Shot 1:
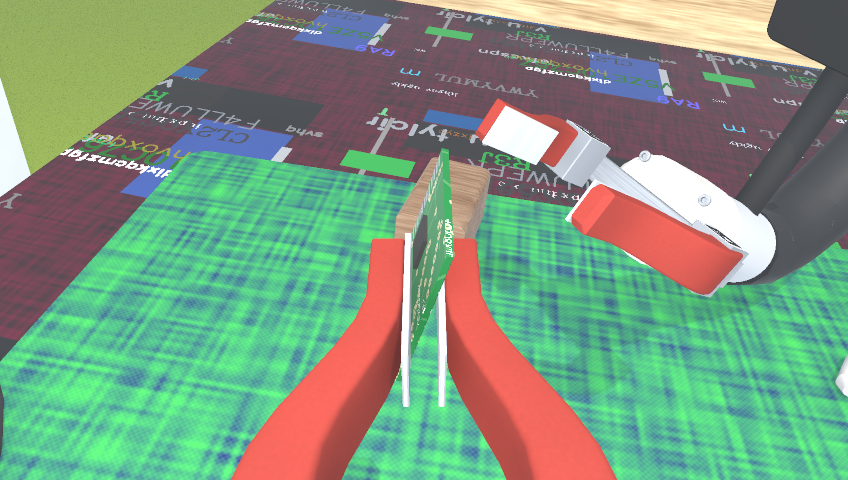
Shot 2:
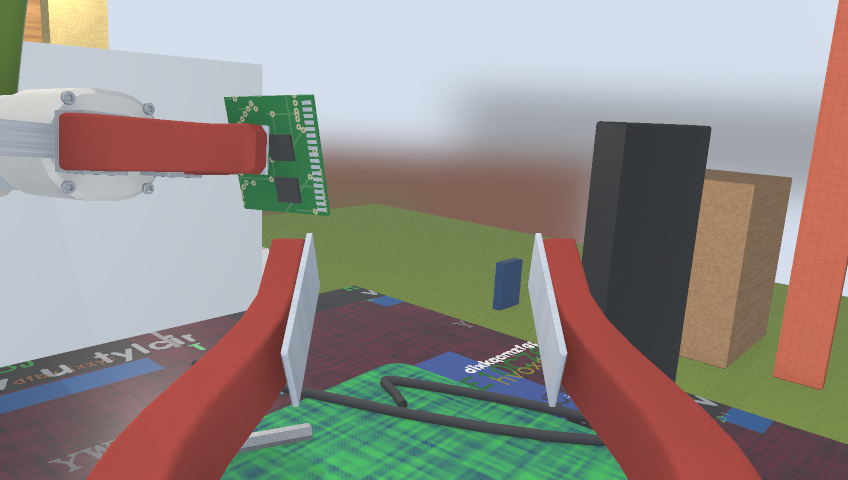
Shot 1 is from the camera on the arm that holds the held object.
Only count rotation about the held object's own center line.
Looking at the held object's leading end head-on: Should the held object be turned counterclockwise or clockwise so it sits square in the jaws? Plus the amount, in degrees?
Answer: 16 degrees clockwise
